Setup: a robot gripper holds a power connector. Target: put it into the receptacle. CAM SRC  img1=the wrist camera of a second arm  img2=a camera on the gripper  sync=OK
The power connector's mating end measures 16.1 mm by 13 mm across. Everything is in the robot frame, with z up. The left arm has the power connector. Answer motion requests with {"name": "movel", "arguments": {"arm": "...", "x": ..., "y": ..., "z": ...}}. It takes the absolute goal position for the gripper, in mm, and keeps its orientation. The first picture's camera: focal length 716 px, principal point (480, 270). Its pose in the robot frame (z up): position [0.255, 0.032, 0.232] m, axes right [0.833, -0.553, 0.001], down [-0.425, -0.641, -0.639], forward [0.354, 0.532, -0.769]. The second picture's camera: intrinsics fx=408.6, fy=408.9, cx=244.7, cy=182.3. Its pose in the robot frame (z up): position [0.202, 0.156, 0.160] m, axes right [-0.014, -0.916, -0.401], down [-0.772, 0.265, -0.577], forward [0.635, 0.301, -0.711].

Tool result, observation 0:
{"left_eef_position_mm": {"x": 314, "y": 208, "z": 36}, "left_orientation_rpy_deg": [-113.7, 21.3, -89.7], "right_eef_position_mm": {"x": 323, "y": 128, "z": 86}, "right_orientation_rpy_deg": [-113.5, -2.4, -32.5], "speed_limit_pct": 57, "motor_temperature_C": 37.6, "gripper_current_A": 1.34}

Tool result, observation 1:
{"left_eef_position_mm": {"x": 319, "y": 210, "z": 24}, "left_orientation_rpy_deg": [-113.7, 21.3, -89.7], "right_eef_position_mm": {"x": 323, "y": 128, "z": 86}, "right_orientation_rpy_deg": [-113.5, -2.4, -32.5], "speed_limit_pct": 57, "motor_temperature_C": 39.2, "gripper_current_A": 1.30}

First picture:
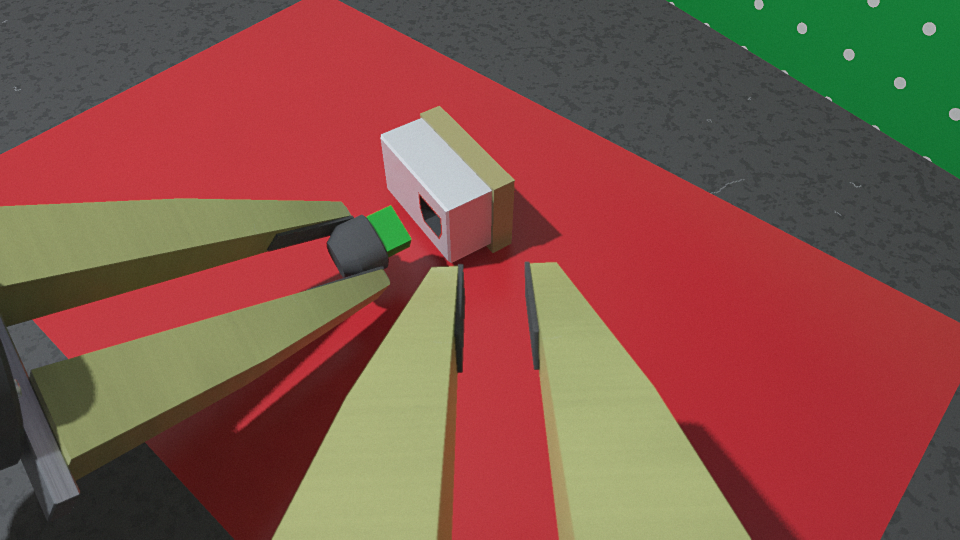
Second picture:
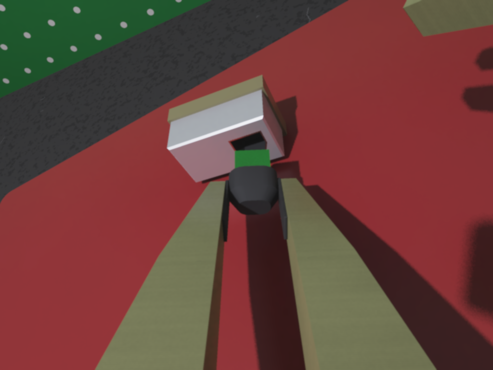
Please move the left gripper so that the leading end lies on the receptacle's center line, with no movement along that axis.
{"name": "movel", "arguments": {"arm": "left", "x": 319, "y": 213, "z": 18}}
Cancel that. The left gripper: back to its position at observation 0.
{"name": "movel", "arguments": {"arm": "left", "x": 314, "y": 208, "z": 36}}
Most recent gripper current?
1.30 A
